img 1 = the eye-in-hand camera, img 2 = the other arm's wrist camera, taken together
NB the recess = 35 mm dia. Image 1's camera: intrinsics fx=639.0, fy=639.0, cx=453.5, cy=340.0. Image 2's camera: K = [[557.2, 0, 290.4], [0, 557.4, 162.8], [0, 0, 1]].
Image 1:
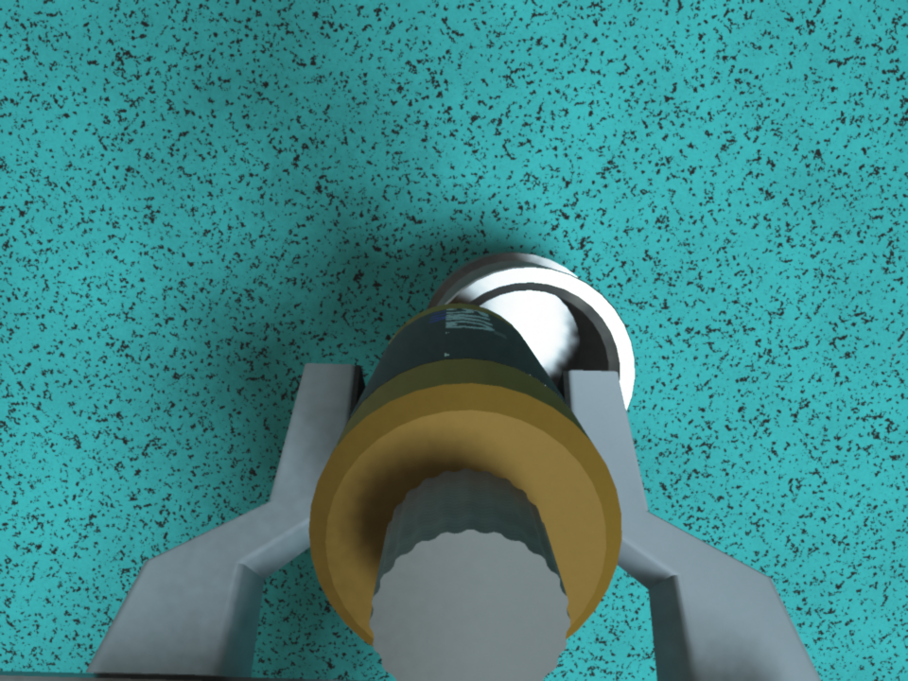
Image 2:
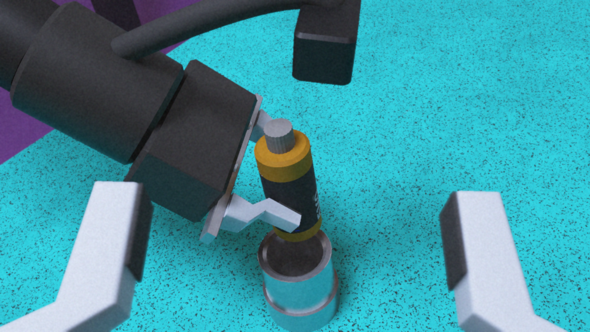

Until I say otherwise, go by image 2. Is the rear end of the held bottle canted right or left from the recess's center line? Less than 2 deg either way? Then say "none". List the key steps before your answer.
Leading end at (297, 224)
50 mm back along its center line: (285, 166)
If it were straight, that would be at (287, 166)
The difference has a component of 2.1 px left
At about 1.8 px/mm, that's 2.1 / 1.8 = 1.2 mm
Its rear end leans asin(1.2 / 50) = 1° that way, so its leading end points right
Answer: none

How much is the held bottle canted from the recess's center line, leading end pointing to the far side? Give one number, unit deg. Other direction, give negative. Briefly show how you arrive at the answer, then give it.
If it were straight, the held bottle would be seen about 40° from end-on
It's seen about 40° from end-on
Its rear end leans 40 - 40 = 0°
Answer: 0

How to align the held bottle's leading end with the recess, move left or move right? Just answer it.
Left

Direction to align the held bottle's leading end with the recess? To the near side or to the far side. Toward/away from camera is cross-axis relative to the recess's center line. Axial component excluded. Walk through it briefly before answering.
Image 2: leading end at (297, 224), recess at (294, 250)
Image 1: leading end at (457, 378), recess at (527, 375)
Let g be the gap along the axis, d the offset away from image 2's camera, and s the offset to the right in image 2
s ≈ 4.8 mm
In image 2 it looks 15.4 mm out along the axis: 0.61 g + 0.79 d - 0.01 s = 15.4
In image 1 it looks -12.3 mm across the axis (right is positive): -0.98 d + 0.22 s = -12.3
Solving: g = 7.7 mm, d = 13.6 mm
Answer: Near side
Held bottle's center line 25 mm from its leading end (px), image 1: (459, 416)
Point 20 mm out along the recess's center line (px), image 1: (539, 398)
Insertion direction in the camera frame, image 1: [0.00, -0.15, 0.99]
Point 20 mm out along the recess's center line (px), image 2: (290, 229)
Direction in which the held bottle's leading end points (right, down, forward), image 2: [0.14, 0.71, 0.69]
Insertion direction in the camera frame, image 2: [0.12, 0.72, 0.69]
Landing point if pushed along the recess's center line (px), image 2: (298, 231)
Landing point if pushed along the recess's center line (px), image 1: (457, 371)

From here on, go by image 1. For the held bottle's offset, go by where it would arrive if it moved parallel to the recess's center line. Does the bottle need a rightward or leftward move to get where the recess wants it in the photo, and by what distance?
Rightward, 14.5 mm
